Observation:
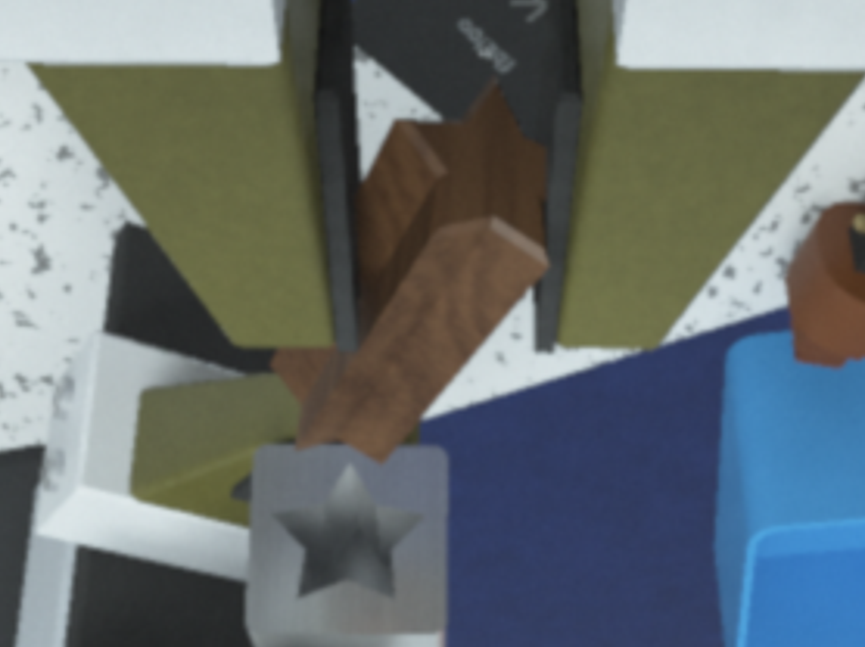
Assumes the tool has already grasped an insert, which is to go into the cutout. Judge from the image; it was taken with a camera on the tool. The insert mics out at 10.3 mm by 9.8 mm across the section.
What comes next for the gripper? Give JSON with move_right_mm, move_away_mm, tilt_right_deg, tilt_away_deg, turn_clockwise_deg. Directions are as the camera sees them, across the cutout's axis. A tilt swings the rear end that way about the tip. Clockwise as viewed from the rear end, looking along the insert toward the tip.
{"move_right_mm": -0.8, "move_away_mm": -2.6, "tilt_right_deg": -18, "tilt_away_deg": 11, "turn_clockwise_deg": 0}
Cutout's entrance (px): [348, 537]
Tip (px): [339, 401]
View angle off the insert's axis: 27°
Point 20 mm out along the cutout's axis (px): [328, 410]
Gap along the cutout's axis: 16.6 mm
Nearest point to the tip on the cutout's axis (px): [332, 435]
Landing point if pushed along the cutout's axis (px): [353, 507]
